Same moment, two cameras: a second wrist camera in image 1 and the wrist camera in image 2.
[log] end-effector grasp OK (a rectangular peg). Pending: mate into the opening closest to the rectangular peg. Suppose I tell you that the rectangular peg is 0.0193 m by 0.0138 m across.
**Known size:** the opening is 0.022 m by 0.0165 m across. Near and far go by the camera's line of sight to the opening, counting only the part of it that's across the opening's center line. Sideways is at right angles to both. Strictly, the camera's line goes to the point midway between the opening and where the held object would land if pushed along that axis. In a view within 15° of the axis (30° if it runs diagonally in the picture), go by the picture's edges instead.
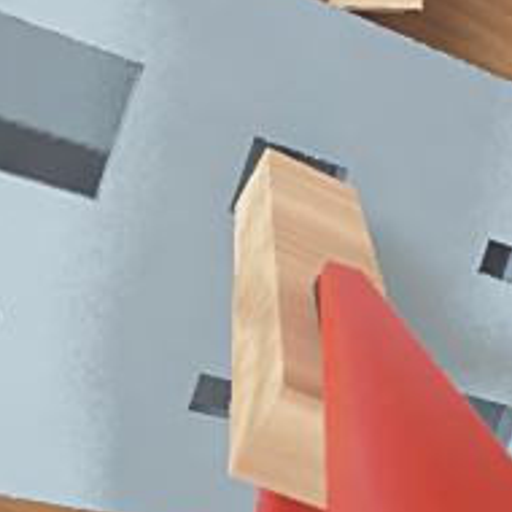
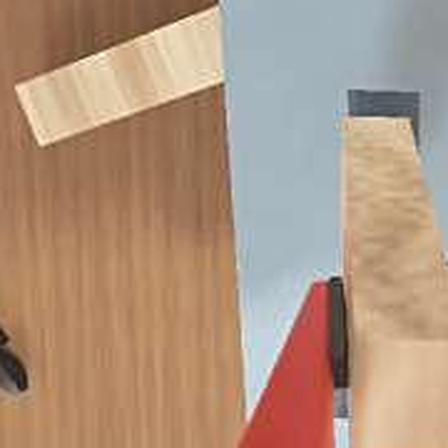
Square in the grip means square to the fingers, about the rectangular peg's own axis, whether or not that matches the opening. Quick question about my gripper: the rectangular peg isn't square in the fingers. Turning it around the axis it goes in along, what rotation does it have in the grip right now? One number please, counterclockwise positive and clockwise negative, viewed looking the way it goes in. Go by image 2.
-9°

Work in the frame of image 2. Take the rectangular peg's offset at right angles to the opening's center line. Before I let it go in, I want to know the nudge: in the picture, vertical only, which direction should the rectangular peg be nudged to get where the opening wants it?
Up

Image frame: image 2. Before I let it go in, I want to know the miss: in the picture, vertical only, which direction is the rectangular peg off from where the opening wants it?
Down

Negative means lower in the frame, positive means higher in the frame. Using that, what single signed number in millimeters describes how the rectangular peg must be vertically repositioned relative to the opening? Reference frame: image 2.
+2 mm

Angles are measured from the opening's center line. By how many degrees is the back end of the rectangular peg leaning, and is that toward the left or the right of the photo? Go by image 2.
20°, toward the right.

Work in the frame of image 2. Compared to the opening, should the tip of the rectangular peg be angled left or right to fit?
Right.

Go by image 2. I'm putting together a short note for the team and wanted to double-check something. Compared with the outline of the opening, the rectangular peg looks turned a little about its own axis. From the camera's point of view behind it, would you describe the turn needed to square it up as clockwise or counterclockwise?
Counterclockwise

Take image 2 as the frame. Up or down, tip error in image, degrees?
Up 8°

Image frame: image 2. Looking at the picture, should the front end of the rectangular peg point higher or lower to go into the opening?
lower
